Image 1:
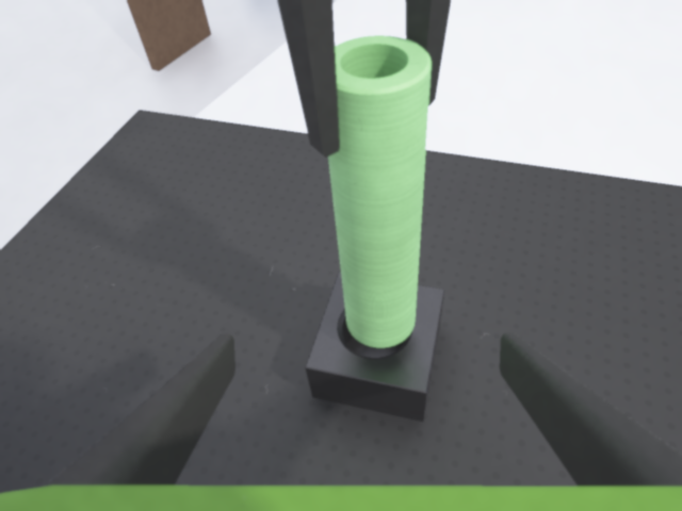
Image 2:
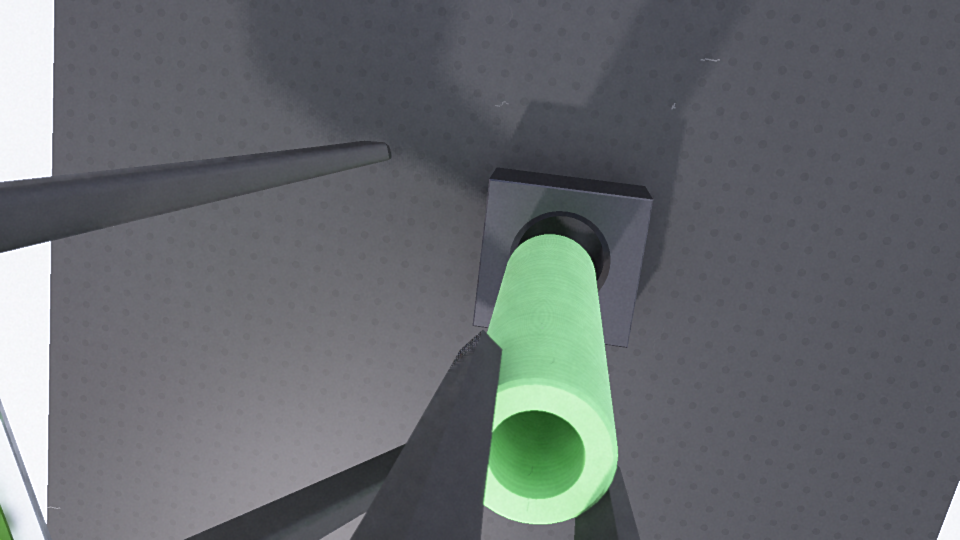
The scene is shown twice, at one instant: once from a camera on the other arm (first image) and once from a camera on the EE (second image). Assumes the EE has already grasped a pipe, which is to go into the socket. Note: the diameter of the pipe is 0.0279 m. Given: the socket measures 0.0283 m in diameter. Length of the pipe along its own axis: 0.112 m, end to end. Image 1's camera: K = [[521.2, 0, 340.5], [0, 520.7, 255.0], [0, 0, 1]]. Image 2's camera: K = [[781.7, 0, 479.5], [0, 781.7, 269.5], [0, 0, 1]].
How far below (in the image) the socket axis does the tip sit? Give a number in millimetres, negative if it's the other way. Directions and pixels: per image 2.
3.0
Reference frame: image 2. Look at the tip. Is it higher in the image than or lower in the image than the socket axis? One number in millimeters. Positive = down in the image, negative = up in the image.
3.0
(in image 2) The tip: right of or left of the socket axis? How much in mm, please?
2.7 mm left
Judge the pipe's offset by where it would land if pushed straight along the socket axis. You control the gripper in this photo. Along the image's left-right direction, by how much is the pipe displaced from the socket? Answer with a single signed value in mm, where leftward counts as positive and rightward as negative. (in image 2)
+2.7 mm
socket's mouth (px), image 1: (374, 326)
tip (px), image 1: (380, 317)
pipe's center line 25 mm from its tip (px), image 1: (379, 279)
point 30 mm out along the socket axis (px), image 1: (372, 282)
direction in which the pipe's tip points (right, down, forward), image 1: [0.07, 0.66, 0.75]
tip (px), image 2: (550, 278)
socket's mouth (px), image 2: (559, 260)
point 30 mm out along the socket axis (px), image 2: (558, 287)
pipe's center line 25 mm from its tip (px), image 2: (548, 302)
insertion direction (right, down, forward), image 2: [0.11, -0.26, 0.96]
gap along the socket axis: 10.5 mm
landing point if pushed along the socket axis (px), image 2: (550, 269)
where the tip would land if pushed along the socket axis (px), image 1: (380, 332)
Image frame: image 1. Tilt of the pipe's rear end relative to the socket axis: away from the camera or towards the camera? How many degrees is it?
0°
